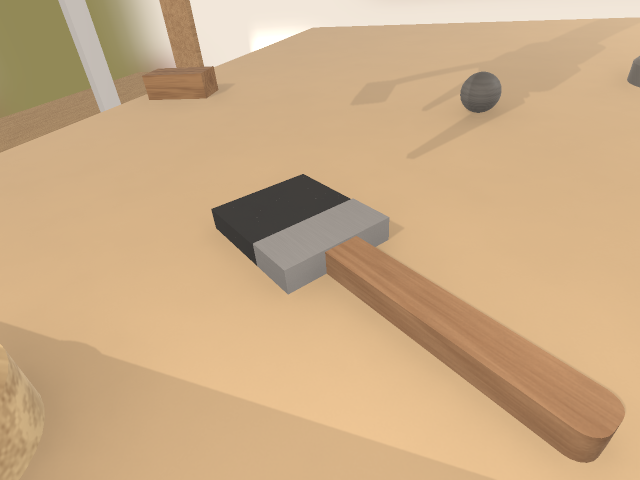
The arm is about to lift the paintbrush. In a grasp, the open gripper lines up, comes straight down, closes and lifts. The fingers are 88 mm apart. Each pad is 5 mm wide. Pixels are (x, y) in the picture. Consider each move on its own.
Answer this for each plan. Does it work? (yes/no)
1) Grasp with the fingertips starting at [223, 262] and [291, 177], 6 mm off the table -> no
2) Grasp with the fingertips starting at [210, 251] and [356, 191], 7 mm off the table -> yes
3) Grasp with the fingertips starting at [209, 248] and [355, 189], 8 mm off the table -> yes
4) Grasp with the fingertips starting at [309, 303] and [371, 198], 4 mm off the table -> yes
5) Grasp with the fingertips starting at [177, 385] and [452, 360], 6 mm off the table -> no
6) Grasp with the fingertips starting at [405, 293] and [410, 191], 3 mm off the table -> no
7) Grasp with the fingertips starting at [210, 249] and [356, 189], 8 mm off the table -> yes
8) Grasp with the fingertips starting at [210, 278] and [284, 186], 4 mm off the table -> no
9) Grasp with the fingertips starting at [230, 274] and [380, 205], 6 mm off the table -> yes
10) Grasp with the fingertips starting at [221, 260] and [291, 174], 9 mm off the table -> no
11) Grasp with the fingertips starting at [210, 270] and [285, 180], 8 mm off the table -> no
